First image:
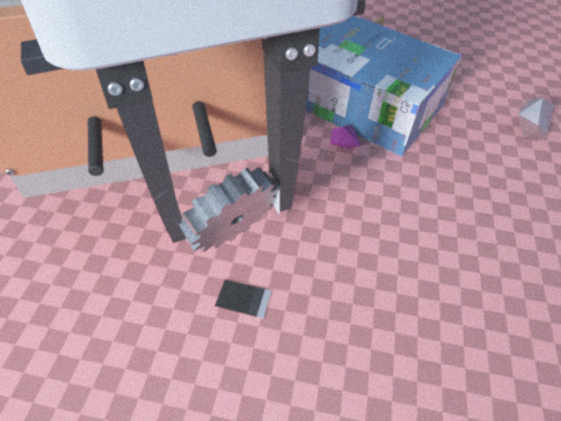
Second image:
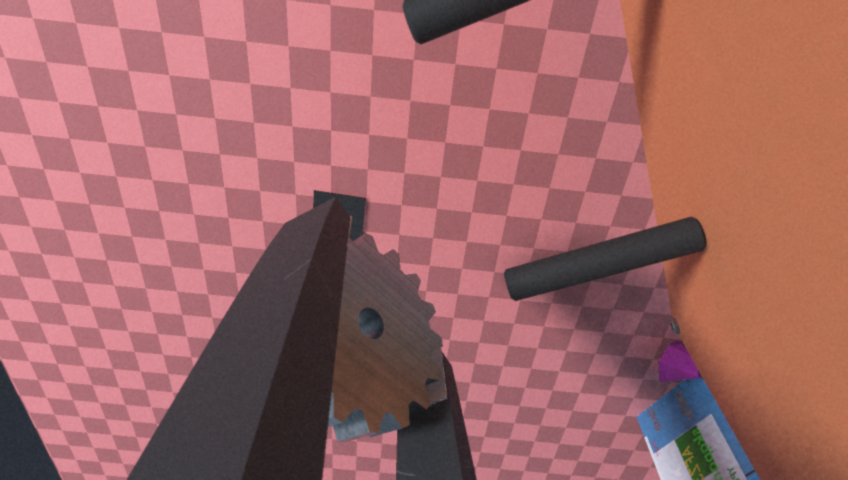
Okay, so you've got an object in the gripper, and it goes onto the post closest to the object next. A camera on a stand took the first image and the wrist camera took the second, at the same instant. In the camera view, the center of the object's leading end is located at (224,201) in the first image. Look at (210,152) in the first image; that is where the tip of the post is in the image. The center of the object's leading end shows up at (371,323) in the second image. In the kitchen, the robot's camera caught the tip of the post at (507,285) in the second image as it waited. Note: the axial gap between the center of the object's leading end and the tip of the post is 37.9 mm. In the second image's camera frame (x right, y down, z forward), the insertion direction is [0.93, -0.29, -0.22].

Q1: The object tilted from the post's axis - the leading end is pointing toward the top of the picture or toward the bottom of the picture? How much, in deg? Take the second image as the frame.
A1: 7° up

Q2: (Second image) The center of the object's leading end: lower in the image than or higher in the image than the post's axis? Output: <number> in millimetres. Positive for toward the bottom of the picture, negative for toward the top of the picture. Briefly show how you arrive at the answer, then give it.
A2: Leading end at (371,323), post at (507,285)
Gap along the axis ≈ 37.9 mm
Pushed straight on, it lands at (508,285)
Its miss has a component of 0.5 px toward the top of the picture
Scale that way ≈ 4.03 px/mm
Offset = 0.5 / 4.03 = 0.1 mm
So: -0.1

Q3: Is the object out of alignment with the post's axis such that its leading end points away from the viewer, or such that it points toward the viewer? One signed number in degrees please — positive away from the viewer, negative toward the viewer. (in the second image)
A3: -25

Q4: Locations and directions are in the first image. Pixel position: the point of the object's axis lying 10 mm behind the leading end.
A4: (234,215)

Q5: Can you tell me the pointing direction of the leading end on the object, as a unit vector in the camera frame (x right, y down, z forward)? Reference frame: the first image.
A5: [-0.58, -0.77, 0.28]

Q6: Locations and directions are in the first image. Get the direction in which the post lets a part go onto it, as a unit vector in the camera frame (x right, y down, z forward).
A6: [-0.27, -0.75, 0.60]

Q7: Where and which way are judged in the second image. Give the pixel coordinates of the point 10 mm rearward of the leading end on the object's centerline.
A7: (348,334)

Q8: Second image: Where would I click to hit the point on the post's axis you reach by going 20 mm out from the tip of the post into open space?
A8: (432,306)

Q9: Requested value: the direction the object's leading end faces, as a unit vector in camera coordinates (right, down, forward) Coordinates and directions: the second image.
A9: [0.70, -0.41, -0.58]

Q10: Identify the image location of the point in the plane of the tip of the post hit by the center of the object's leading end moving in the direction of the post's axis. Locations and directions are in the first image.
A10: (212,154)

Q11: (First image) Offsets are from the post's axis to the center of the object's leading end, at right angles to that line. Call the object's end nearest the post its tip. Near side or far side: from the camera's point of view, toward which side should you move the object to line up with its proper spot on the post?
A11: Near side

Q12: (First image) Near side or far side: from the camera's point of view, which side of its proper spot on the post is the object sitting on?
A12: Far side
